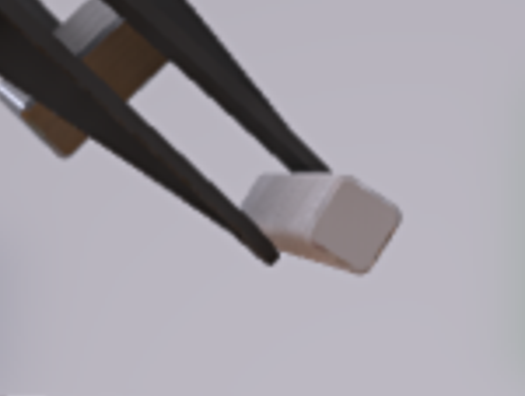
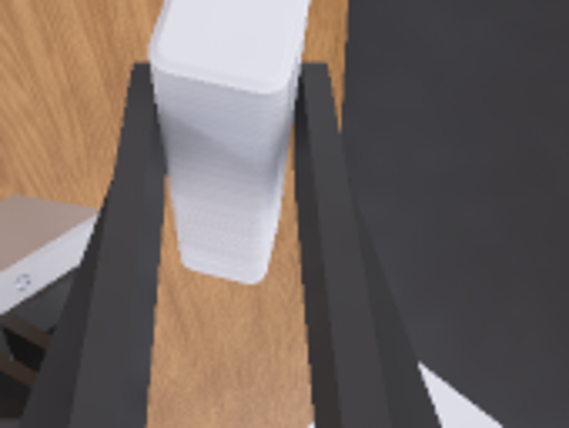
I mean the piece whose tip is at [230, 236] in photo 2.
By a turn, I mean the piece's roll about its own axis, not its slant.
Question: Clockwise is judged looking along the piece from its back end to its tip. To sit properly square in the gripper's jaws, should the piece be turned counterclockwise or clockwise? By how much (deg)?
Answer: 14 degrees counterclockwise

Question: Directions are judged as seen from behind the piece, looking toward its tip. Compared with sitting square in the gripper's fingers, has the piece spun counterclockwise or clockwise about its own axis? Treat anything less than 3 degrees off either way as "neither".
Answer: clockwise

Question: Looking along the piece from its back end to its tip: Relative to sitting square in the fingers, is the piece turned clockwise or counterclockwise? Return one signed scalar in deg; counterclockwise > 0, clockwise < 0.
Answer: -14

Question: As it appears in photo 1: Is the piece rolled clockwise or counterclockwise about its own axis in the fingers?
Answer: counterclockwise
